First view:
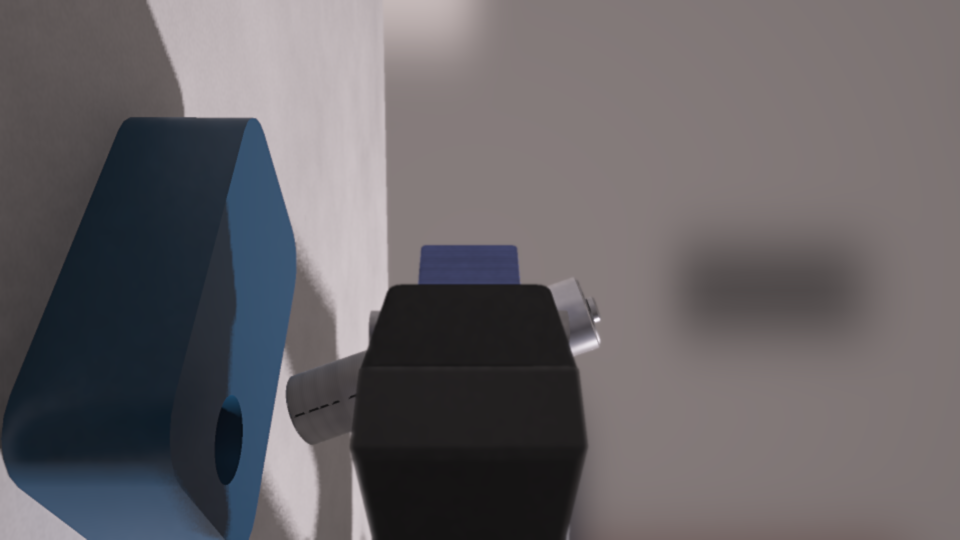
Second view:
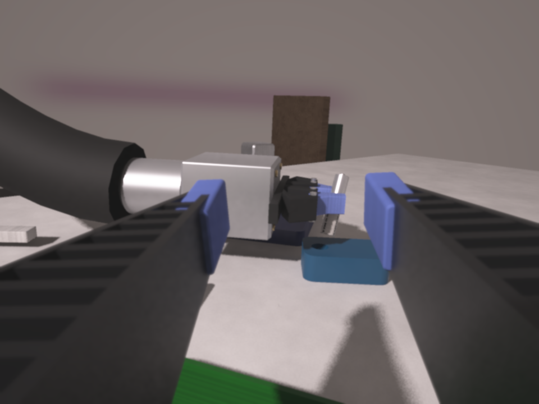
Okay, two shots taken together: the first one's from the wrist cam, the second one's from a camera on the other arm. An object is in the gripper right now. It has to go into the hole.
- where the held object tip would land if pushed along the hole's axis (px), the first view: [235, 411]
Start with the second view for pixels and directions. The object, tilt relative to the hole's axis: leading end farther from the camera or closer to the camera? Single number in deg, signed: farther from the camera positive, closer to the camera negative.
-18
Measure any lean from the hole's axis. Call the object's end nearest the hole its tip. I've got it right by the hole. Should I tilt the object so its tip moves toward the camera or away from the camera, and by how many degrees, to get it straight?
Tip away from the camera, 18°
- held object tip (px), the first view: [301, 410]
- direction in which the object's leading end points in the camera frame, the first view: [-0.94, 0.33, 0.09]
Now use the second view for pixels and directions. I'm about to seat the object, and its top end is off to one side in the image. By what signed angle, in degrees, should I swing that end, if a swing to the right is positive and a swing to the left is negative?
-10°
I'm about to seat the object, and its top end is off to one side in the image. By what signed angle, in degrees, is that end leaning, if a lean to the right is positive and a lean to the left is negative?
10°
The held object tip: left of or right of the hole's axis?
right
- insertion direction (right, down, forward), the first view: [-1.00, 0.00, -0.01]
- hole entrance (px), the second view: [319, 246]
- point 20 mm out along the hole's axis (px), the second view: [322, 220]
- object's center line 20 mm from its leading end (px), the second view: [334, 207]
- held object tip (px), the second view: [327, 234]
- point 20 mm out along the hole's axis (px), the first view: [370, 439]
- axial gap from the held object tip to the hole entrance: 9 mm
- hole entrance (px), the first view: [229, 439]
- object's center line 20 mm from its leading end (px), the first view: [429, 366]
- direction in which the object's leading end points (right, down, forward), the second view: [-0.26, 0.97, -0.04]
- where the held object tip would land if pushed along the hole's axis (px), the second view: [326, 246]
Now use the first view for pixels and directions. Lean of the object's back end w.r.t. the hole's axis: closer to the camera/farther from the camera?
closer
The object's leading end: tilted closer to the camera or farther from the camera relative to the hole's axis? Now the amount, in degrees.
10° farther
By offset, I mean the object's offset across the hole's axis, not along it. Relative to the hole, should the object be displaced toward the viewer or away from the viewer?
Toward the viewer
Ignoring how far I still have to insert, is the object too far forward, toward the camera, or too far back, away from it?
It's too far back.
